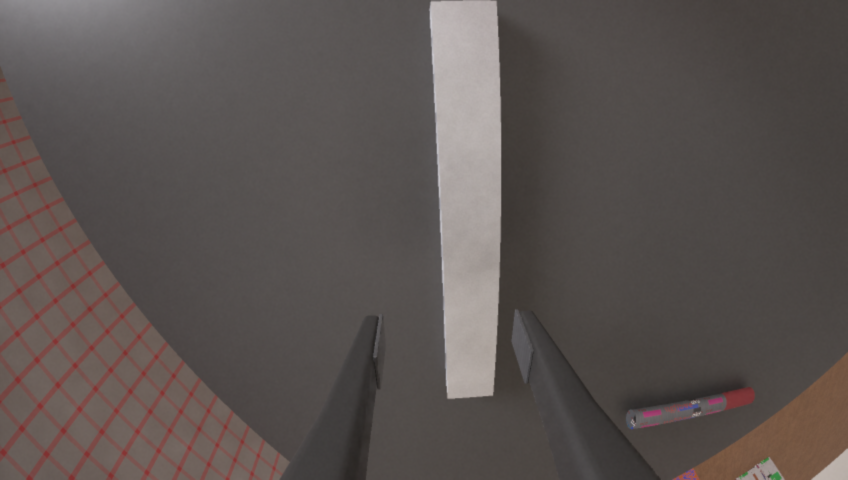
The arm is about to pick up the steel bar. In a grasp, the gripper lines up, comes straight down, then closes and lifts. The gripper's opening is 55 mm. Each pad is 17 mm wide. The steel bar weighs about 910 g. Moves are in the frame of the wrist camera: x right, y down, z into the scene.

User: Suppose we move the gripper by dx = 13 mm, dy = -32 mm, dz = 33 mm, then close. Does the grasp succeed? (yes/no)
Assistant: yes

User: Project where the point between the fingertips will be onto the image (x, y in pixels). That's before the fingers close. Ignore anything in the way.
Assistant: [472, 250]

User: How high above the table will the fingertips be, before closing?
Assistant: 12 mm
